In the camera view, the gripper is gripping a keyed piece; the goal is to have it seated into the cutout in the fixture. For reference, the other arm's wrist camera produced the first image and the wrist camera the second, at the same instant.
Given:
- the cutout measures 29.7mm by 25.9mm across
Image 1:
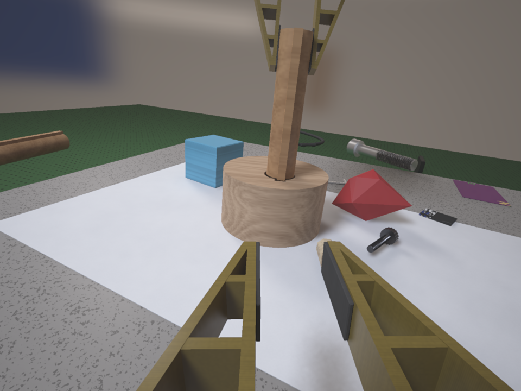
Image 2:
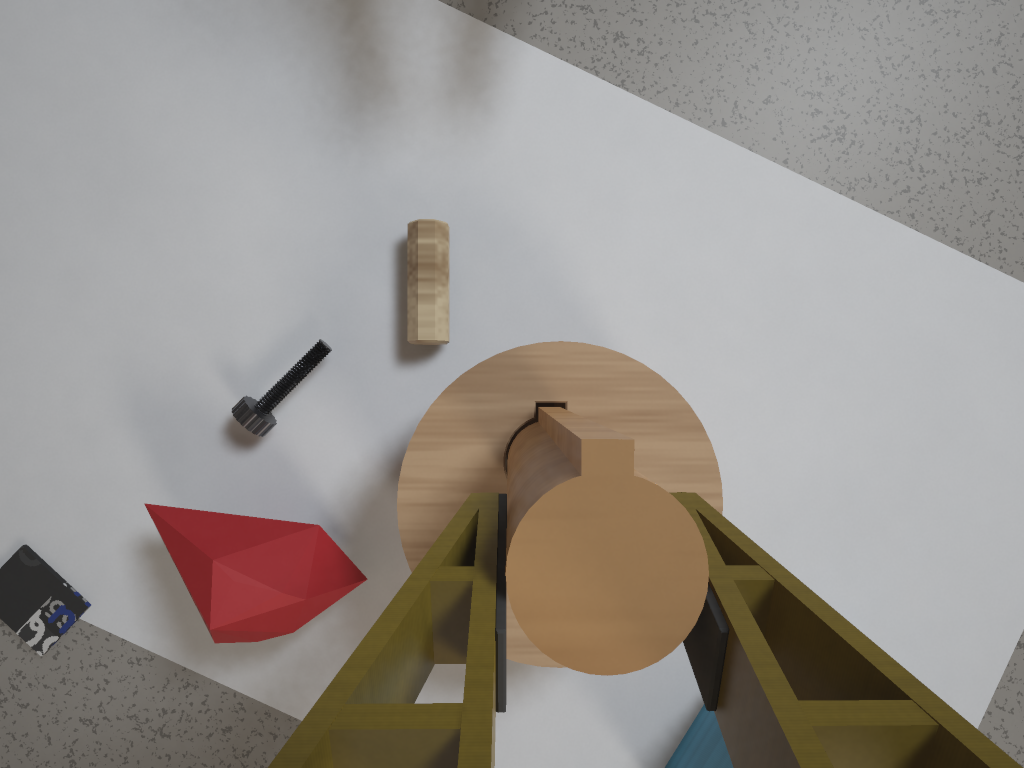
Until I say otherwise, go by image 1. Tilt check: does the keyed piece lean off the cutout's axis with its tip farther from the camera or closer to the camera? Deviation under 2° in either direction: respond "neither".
neither

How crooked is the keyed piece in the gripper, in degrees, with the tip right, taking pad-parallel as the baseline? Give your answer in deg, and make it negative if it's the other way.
0
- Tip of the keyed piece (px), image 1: x=280, y=174
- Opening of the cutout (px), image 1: x=279, y=174
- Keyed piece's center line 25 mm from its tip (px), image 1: x=283, y=145
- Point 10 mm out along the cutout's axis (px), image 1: x=280, y=163
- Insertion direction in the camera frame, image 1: [-0.09, 0.92, 0.37]
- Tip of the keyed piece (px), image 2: x=549, y=461
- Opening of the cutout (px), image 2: x=550, y=461
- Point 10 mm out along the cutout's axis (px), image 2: x=553, y=466
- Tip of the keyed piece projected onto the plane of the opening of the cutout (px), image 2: x=549, y=461
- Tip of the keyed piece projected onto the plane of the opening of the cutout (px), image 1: x=280, y=174
